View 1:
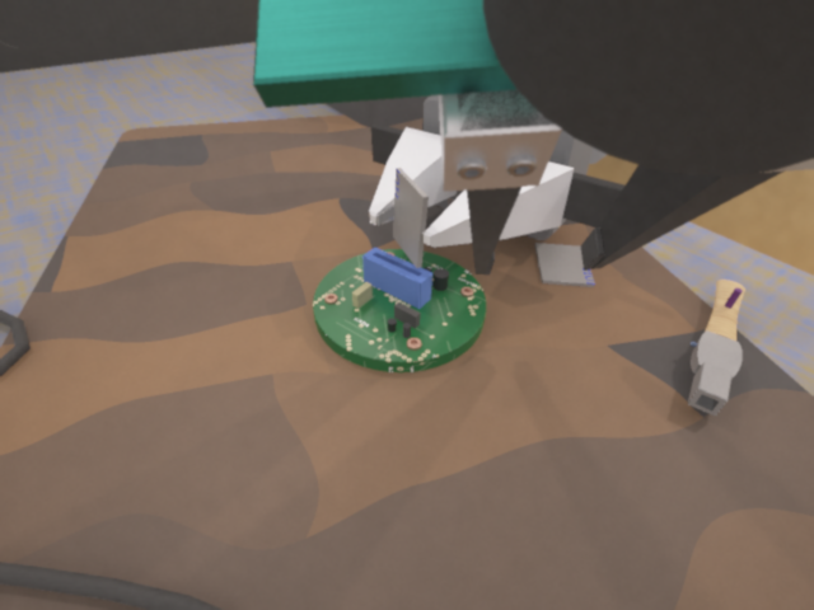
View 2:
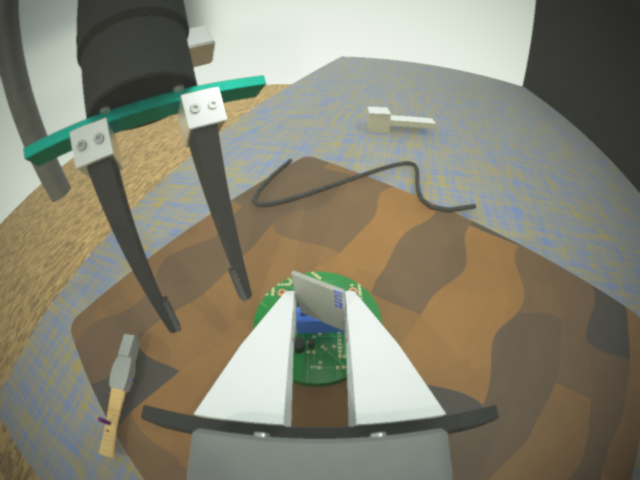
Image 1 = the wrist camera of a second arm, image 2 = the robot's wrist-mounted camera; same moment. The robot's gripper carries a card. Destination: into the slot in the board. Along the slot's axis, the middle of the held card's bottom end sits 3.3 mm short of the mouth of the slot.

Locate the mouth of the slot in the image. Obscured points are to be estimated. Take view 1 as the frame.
[396, 263]
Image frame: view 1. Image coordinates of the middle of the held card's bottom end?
[406, 251]
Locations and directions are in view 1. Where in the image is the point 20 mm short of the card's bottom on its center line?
[409, 209]
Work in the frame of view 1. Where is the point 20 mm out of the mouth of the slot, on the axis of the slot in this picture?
[397, 221]
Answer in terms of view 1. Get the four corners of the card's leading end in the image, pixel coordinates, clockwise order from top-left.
[392, 236], [397, 235], [421, 267], [416, 268]
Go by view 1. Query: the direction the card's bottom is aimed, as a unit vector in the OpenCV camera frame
[-0.06, 0.73, 0.68]
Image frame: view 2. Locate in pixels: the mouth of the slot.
[324, 313]
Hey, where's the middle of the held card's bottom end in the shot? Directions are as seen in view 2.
[322, 320]
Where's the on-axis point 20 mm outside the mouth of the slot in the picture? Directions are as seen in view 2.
[323, 291]
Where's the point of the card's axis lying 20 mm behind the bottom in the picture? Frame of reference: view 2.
[319, 297]
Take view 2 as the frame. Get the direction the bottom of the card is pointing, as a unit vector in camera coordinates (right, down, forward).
[0.08, 0.71, 0.70]
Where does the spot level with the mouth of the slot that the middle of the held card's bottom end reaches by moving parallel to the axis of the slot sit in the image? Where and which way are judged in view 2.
[322, 323]
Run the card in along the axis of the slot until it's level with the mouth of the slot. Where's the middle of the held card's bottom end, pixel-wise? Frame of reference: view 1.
[406, 258]
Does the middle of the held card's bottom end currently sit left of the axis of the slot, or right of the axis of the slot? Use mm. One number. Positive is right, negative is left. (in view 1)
+4.0
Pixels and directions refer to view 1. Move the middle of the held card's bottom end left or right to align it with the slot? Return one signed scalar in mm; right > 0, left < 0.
-4.0
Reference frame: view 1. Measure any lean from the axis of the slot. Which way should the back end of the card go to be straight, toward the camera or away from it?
Away from the camera, by 2°.
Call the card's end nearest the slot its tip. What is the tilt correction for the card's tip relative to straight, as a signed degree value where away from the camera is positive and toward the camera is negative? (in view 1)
-2°
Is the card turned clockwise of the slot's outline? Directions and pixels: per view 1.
Yes.
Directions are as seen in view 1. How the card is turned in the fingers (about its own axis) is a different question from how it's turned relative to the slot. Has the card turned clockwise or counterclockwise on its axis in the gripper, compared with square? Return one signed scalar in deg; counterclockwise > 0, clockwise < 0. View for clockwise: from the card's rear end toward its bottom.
-28
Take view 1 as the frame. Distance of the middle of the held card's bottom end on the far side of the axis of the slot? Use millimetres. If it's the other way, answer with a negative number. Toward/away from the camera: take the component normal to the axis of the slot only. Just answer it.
+4.4
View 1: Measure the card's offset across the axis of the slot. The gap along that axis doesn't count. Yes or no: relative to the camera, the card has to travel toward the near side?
Yes
